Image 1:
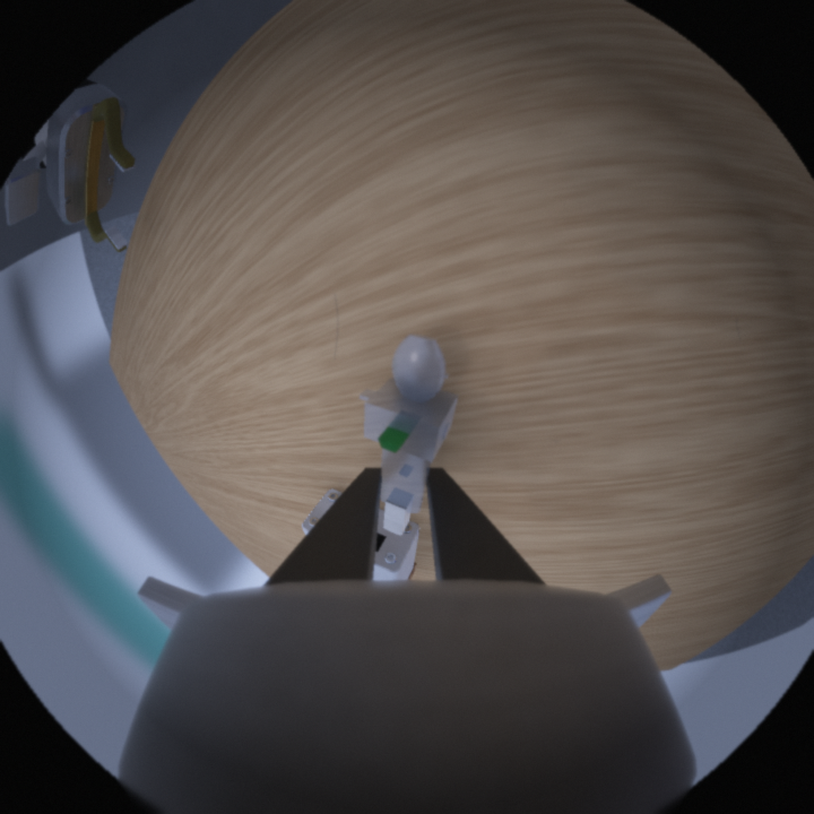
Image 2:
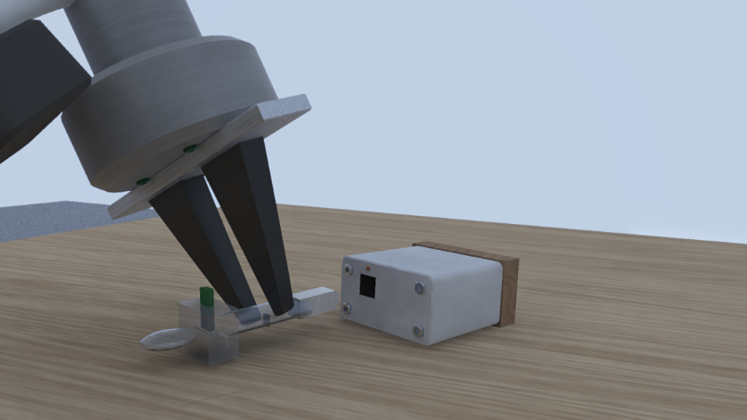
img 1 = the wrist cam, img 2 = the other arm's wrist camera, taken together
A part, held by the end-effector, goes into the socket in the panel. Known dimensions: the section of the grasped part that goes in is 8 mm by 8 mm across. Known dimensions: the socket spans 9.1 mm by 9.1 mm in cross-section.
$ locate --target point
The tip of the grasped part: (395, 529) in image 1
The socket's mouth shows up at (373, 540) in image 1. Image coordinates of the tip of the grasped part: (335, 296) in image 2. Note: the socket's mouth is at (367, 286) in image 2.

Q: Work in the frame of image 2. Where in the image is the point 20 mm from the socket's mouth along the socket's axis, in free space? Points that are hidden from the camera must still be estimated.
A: (332, 292)
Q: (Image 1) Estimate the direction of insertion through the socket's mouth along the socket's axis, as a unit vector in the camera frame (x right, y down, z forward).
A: [-0.05, 0.79, 0.61]
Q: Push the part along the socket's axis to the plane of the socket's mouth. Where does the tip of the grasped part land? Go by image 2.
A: (352, 292)
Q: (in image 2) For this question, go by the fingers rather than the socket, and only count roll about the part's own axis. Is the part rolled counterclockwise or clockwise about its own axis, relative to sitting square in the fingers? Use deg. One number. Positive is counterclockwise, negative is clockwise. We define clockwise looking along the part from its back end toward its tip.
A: -24
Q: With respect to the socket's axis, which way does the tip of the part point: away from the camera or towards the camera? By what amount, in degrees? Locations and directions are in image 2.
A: Towards, 3°
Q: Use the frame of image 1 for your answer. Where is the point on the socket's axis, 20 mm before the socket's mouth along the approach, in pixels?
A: (371, 517)
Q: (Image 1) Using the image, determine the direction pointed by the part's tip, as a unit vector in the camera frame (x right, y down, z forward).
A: [-0.11, 0.81, 0.57]
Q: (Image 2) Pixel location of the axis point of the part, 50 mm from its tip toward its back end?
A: (230, 323)
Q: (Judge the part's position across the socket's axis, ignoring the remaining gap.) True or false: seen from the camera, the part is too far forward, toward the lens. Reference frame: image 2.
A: False
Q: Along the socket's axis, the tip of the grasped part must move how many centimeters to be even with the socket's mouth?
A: 1.0 cm
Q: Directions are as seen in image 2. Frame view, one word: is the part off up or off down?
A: down
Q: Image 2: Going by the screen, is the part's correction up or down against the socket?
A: The correction is up on the screen.
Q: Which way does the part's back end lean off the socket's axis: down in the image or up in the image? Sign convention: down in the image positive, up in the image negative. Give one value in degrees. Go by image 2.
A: 3
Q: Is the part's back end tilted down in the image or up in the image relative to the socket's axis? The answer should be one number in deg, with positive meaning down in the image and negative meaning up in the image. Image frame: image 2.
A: 3
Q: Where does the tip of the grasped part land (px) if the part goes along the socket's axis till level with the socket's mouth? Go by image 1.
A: (395, 539)
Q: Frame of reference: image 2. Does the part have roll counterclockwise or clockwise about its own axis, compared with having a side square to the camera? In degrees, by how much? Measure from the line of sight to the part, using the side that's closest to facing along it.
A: Clockwise, 22°
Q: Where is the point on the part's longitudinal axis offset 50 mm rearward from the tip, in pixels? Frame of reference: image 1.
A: (408, 439)
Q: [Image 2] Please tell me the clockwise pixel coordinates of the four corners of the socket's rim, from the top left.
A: (360, 273), (375, 277), (374, 299), (359, 294)
